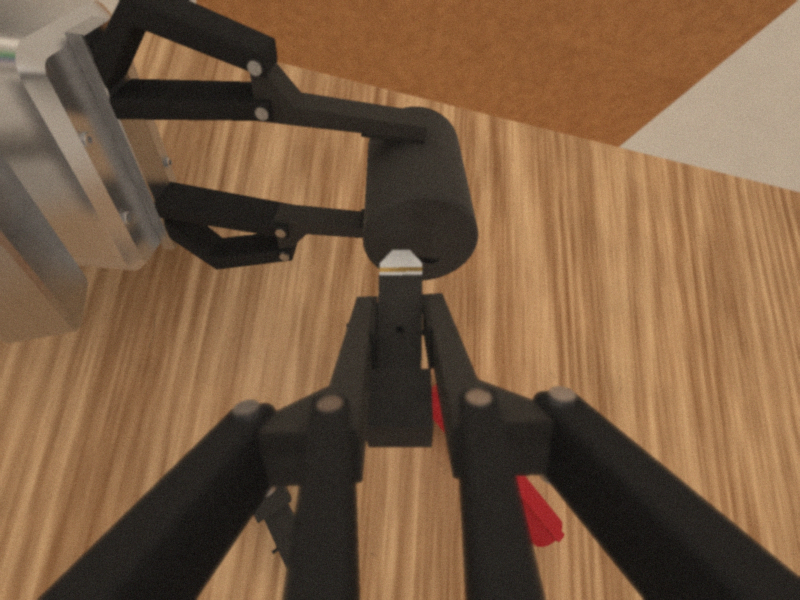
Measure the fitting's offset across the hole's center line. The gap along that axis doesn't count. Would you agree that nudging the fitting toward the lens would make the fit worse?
Yes
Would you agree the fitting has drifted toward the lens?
Yes
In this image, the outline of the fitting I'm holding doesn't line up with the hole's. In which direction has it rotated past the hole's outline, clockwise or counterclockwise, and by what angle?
Counterclockwise, 12°.
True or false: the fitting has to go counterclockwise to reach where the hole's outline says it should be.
False.
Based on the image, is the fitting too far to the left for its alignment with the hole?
Yes
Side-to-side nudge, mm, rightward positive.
6.8 mm
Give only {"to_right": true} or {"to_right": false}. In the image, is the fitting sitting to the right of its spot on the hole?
{"to_right": false}
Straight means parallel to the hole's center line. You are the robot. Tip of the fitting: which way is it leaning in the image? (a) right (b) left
a
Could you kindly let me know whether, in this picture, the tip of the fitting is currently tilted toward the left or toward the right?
The tip is tilted toward the right.
